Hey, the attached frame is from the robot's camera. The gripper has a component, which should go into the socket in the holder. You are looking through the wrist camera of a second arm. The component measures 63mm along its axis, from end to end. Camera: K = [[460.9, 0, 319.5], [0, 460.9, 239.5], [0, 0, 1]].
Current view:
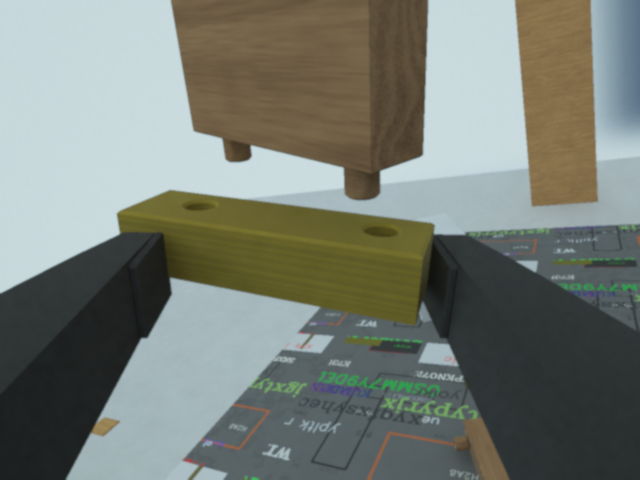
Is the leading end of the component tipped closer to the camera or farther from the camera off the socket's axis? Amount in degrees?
2° farther

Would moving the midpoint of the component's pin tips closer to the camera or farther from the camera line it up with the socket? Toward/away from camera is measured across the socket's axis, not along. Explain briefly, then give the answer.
Leading end at (291, 174), socket at (285, 216)
Gap along the axis ≈ 9.2 mm
Pushed straight in, it lands at (291, 210)
Its miss has a component of 5.9 px farther from the camera
Scale that way ≈ 1.31 px/mm
Offset = 5.9 / 1.31 = 4.5 mm
Final answer: Closer

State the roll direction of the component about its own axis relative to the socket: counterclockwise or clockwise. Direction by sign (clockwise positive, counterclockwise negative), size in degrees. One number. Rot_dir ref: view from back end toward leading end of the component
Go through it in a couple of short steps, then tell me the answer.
Across its leading end, its midline runs from (279, 178) to (303, 171)
Matched to the socket, that would run from (285, 179) to (297, 170)
So it's rolled about 29° clockwise
Final answer: 29

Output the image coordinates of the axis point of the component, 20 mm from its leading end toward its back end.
(284, 89)

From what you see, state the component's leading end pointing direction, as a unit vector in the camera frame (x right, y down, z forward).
[0.06, 0.91, 0.42]
